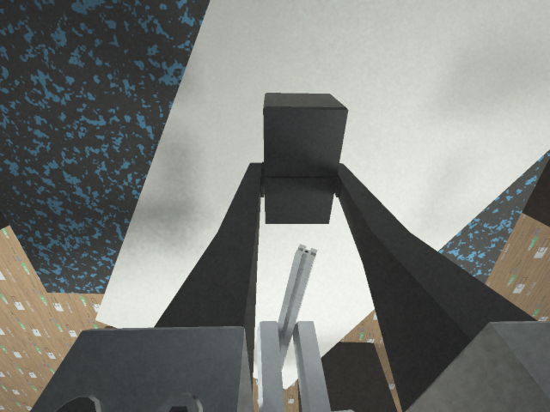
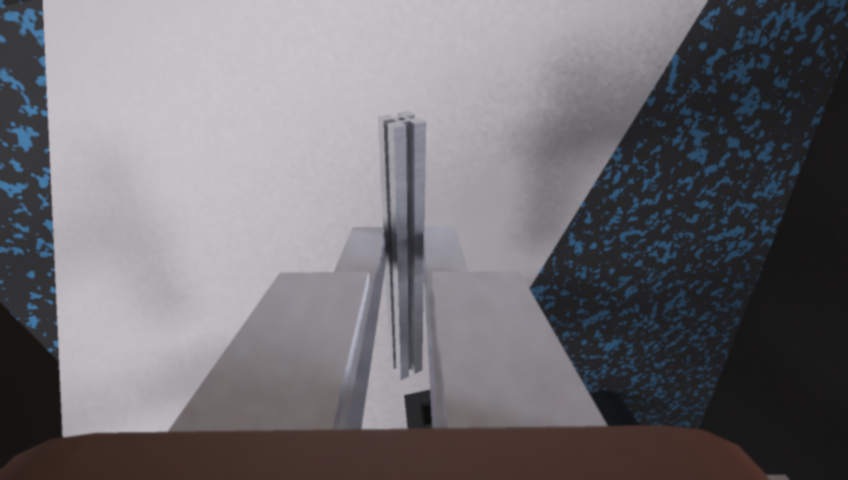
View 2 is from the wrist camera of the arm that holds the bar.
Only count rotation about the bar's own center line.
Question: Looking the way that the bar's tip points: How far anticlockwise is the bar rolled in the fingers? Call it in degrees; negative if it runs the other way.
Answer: +29
